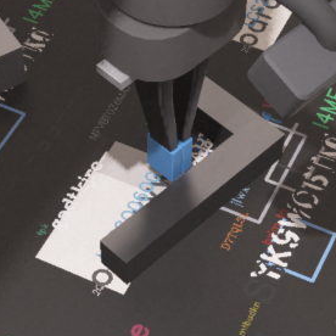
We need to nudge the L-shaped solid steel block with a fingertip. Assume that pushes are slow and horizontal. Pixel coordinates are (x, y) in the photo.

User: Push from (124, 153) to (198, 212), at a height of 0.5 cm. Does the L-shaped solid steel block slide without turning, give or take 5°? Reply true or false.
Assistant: false
